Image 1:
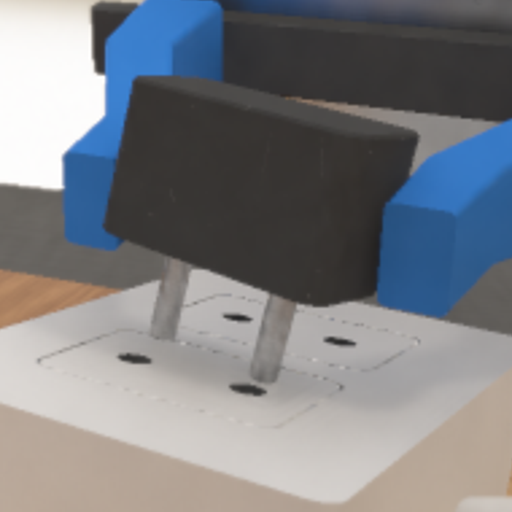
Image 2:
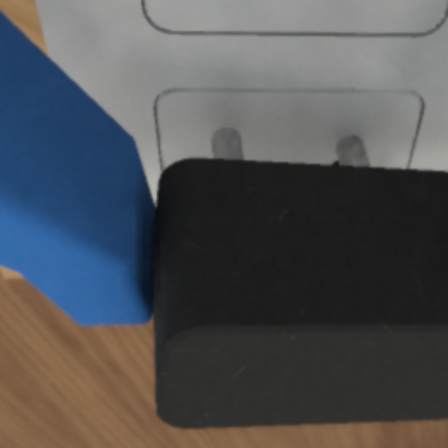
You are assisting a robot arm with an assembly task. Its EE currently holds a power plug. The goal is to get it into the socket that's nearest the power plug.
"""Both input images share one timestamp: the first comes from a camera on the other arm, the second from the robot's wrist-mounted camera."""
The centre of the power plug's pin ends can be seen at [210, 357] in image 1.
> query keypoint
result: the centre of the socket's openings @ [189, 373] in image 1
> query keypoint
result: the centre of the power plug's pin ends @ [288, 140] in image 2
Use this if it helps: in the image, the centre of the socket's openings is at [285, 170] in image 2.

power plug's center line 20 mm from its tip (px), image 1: [239, 236]
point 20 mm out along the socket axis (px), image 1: [207, 247]
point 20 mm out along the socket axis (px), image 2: [293, 269]
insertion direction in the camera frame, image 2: [-0.04, -0.76, 0.65]
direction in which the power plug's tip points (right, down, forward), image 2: [-0.13, -0.75, 0.65]
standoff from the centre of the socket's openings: 1.2 mm
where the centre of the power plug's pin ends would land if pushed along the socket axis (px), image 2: [288, 135]
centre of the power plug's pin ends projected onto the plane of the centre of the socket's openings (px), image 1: [209, 364]
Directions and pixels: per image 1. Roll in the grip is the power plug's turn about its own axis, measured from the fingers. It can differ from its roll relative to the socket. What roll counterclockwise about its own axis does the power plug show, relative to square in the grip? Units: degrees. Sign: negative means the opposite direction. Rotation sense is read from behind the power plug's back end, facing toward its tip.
-10
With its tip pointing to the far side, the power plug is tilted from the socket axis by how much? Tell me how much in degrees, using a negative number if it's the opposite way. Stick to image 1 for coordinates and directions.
+2
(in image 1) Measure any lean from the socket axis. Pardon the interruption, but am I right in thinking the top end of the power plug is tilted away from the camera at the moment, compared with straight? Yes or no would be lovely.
No
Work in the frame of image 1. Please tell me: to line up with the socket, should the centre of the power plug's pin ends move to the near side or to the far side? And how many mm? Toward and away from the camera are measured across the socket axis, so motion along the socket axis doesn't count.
6.7 mm to the near side
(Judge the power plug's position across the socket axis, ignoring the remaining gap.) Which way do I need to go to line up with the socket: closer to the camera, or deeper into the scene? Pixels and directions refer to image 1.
Closer to the camera.
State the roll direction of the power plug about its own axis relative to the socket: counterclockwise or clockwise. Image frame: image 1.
clockwise
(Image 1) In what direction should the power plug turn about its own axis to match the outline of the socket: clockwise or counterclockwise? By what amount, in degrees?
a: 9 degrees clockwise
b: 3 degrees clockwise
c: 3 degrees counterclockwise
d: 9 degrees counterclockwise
d
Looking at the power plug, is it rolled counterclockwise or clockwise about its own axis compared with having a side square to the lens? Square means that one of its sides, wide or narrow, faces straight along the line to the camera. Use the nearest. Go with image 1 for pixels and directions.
clockwise
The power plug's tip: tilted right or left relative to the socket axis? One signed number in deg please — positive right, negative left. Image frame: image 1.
-5
